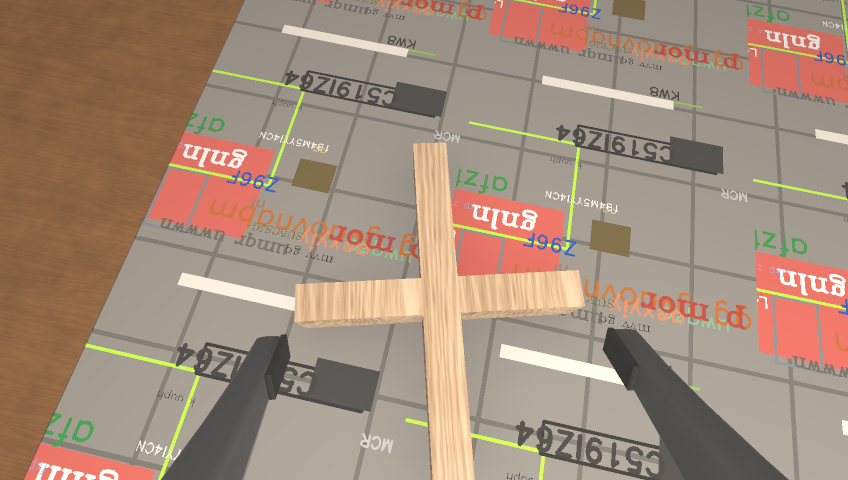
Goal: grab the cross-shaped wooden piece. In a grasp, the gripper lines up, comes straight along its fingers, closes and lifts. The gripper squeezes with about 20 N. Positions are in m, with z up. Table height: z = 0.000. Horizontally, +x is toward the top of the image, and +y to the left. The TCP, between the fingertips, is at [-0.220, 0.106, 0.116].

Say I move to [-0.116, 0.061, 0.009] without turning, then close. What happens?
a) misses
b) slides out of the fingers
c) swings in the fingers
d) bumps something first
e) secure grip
d

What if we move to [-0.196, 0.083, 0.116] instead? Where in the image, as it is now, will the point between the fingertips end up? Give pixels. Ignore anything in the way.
[528, 254]

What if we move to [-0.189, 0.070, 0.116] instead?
[572, 229]

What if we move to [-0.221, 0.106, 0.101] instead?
[444, 350]

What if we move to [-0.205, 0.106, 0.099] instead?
[443, 295]
